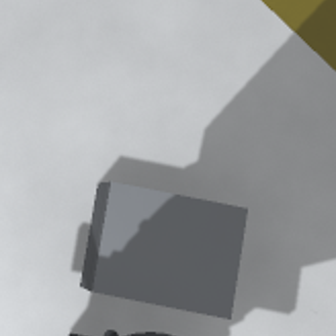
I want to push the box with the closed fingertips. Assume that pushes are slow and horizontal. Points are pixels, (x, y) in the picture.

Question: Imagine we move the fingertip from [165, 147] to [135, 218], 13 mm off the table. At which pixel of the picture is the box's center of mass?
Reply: [161, 248]

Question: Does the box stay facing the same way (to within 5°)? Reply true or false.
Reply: false
